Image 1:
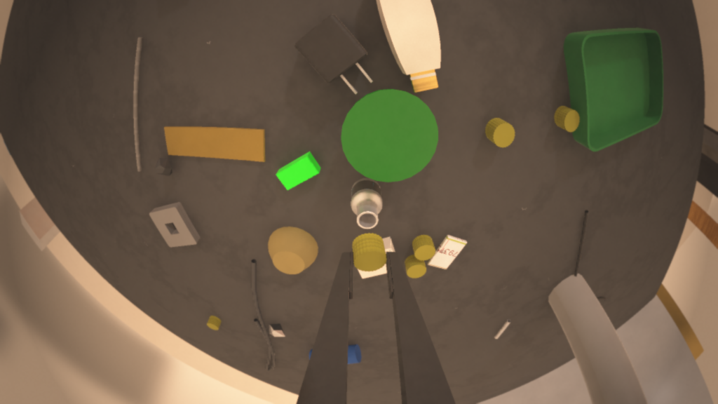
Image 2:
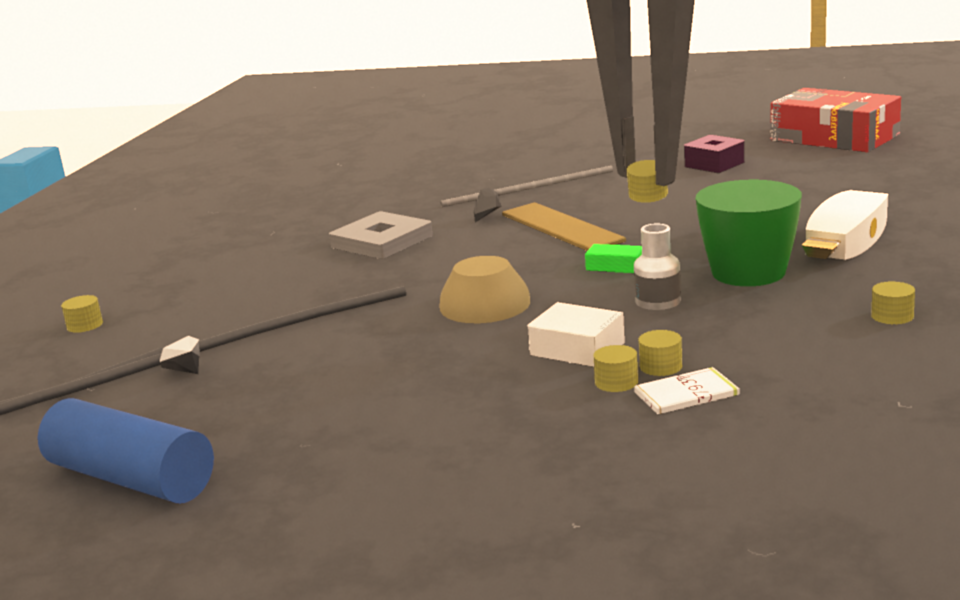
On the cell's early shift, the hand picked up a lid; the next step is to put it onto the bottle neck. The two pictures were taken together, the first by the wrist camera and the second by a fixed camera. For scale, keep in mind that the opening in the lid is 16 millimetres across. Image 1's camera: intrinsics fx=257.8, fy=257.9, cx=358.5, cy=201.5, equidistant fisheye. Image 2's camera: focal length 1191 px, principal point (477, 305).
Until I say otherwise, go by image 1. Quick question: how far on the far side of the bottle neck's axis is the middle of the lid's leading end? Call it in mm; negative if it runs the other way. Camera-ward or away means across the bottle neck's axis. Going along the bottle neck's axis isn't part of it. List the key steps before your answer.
Image 1: leading end at (367, 244), bottle neck at (367, 220)
Image 2: leading end at (648, 193), bottle neck at (655, 228)
Let g be the gap along the axis, d the offset away from image 1's camera, and s the offset to the right in image 1
s ≈ -0.4 mm
In image 1 it looks 15.0 mm out along the axis: 0.59 g + 0.81 d = 15.0
In image 2 it looks 17.9 mm out along the axis: 0.94 g - 0.25 d - 0.22 s = 17.9
Solving: g = 20.0 mm, d = 4.0 mm
So: 4.0
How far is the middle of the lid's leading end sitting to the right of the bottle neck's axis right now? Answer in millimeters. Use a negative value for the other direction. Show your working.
Leading end at (367, 244), bottle neck at (367, 220)
Gap along the axis ≈ 20.0 mm
Pushed straight on, it lands at (367, 225)
Its miss has a component of 0.6 px left
Scale that way ≈ 1.43 px/mm
Offset = 0.6 / 1.43 = 0.4 mm
So: -0.4
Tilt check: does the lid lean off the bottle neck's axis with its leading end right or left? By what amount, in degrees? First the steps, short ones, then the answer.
Leading end at (367, 244)
10 mm back along its center line: (369, 255)
If it were straight, that would be at (368, 254)
The difference has a component of 1.2 px right
At about 1.63 px/mm, that's 1.2 / 1.63 = 0.7 mm
Its back end leans asin(0.7 / 10) = 4° that way, so its leading end points left
So: 4° left
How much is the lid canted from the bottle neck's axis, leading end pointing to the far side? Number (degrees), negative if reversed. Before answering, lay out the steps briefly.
Leading end at (367, 244)
10 mm back along its center line: (369, 255)
If it were straight, that would be at (368, 254)
The difference has a component of 1.4 px to the far side
At about 1.16 px/mm, that's 1.4 / 1.16 = 1.2 mm
Its back end leans asin(1.2 / 10) = 7° that way, so its leading end points to the near side
So: -7
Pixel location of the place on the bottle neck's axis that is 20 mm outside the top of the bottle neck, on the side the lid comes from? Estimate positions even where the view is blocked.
(368, 239)
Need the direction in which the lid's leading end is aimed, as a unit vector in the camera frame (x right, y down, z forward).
[-0.08, -0.63, 0.78]
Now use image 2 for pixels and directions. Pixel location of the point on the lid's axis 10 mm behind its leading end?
(647, 176)
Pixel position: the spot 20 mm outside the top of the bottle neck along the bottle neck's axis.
(654, 192)
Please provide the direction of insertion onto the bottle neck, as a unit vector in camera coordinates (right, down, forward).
[0.09, 0.92, 0.39]
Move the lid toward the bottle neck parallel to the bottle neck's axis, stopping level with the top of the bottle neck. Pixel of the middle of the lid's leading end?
(649, 230)
